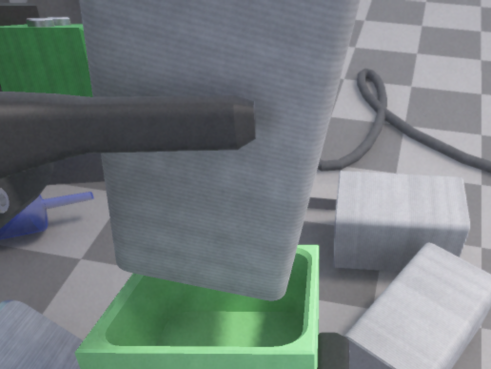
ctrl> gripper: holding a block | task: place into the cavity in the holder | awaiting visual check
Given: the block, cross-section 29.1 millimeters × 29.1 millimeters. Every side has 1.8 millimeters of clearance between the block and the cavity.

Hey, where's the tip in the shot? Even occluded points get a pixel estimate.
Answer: (218, 233)

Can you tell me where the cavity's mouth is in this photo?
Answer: (218, 287)

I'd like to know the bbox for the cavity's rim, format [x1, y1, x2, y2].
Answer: [93, 247, 308, 343]

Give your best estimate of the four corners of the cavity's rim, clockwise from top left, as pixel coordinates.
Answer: (159, 247), (308, 248), (301, 343), (93, 342)

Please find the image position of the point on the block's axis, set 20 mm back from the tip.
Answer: (226, 140)

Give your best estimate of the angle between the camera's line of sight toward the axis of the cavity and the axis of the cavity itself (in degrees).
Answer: 58.9

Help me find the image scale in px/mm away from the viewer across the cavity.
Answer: 2.7

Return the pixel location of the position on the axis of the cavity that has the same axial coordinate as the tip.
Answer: (213, 249)

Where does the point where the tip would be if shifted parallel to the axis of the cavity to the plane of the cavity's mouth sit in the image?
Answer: (223, 270)

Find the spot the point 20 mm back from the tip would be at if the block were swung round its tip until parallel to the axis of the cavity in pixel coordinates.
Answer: (204, 125)

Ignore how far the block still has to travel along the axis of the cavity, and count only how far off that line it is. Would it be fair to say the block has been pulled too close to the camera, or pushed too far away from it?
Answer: pushed

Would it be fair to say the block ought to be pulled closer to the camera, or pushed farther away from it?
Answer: pulled

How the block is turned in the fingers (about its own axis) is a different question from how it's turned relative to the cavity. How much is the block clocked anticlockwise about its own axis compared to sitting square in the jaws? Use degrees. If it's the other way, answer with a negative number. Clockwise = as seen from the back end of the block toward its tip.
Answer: -6.5

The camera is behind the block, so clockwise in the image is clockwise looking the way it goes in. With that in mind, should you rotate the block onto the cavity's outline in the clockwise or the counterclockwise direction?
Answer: Rotate it in the counterclockwise direction.

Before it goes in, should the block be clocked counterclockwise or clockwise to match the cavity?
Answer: counterclockwise

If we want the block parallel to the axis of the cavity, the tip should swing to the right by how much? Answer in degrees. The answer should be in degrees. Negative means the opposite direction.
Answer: 8.8

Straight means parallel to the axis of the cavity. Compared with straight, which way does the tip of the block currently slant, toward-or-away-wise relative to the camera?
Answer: Away from the camera

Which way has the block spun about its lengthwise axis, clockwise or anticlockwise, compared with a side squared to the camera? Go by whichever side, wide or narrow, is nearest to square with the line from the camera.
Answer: clockwise
